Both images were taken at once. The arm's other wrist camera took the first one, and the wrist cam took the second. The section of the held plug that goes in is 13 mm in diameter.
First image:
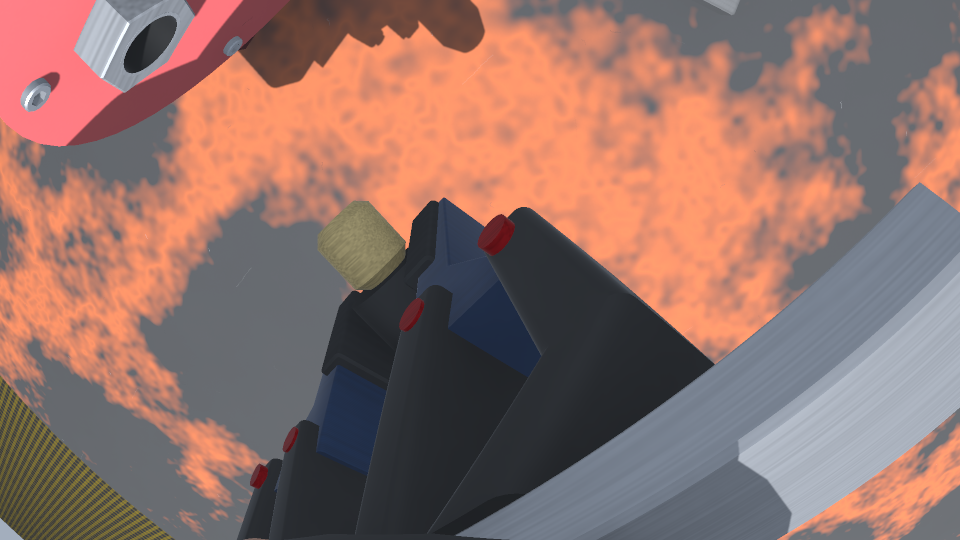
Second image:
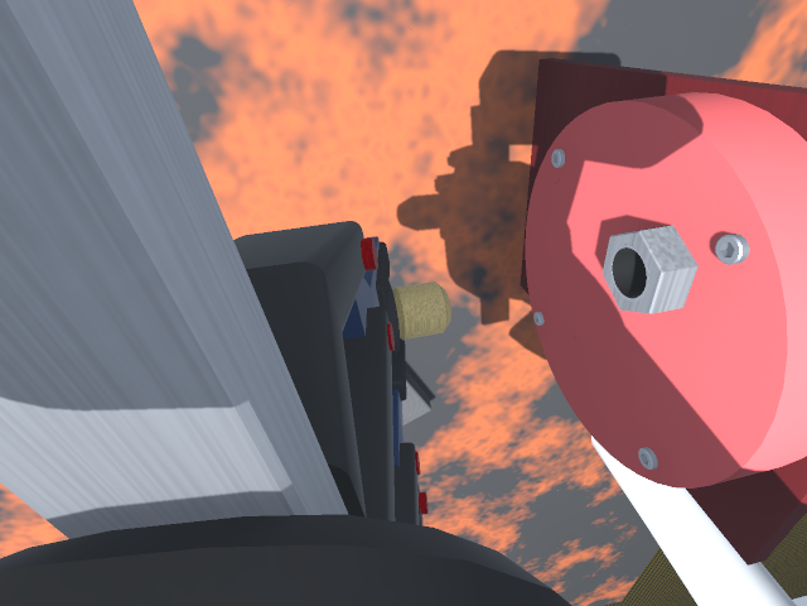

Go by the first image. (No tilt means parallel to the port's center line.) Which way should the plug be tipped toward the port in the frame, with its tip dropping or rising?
dropping
